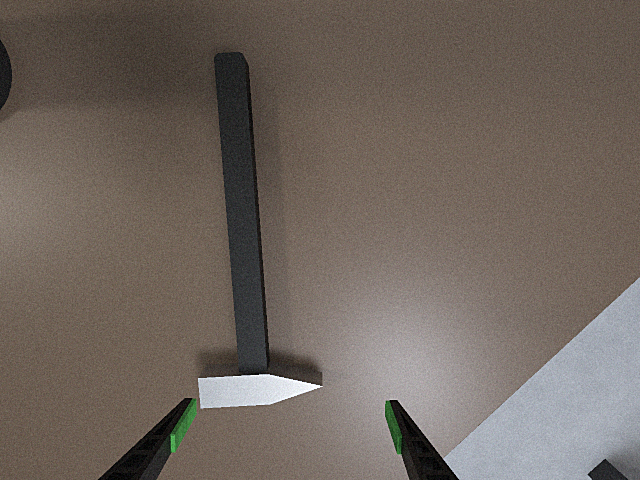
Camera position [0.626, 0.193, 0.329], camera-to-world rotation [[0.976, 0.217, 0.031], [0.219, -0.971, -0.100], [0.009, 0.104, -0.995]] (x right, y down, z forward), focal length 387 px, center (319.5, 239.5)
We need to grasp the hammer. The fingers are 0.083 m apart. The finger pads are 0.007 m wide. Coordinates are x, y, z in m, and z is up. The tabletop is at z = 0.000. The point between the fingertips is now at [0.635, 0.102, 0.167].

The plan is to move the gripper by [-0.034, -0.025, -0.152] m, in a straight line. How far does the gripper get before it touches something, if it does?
All the way

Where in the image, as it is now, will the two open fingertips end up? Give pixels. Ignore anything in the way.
[207, 328] and [307, 330]
